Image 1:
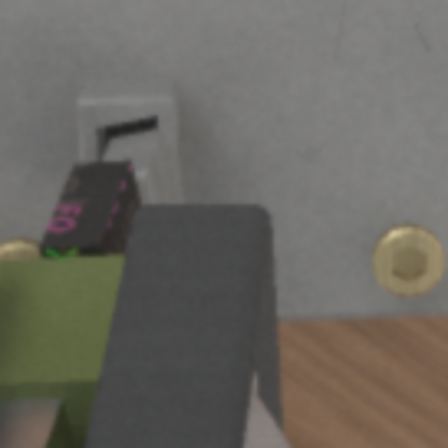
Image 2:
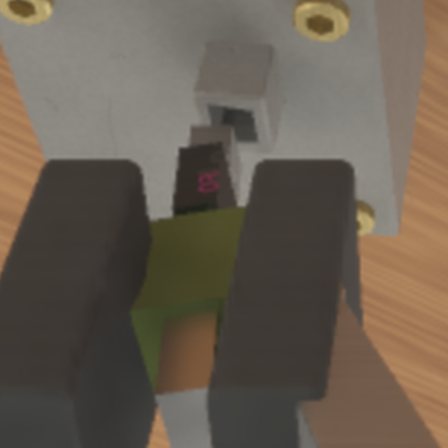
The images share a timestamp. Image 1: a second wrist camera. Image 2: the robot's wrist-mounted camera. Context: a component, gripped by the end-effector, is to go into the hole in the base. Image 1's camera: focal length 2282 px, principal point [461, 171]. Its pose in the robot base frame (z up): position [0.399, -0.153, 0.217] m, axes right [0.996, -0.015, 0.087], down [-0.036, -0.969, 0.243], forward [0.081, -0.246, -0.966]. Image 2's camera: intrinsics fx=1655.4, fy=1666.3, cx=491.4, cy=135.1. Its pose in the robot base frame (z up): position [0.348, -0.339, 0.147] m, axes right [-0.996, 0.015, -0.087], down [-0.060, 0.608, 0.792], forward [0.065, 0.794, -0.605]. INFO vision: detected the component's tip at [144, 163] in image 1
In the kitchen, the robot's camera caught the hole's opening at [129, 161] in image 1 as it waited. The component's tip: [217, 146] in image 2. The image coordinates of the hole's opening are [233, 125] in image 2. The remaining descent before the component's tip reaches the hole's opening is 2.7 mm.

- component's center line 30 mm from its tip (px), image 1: [52, 410]
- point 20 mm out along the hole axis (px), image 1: [114, 228]
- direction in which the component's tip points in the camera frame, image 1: [0.09, -0.56, 0.83]
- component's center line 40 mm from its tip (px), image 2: [195, 395]
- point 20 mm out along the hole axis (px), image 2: [197, 281]
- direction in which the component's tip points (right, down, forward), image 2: [-0.09, -0.54, 0.84]
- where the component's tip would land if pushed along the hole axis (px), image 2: [221, 127]
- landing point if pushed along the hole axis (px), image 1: [146, 155]
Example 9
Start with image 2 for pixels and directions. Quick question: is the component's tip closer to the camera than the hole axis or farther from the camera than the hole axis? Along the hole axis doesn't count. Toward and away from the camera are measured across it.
farther
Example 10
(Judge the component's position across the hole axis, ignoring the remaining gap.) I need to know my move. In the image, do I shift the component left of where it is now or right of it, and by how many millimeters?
Right of it, 1 mm
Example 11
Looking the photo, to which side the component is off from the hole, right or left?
Left
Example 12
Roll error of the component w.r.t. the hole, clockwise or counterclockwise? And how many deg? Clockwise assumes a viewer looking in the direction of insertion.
counterclockwise, 6°
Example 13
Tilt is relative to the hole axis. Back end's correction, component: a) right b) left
b
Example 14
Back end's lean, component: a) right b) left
a
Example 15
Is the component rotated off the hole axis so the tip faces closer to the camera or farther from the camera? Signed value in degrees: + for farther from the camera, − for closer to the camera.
22
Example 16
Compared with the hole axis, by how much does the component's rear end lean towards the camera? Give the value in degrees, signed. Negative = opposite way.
22
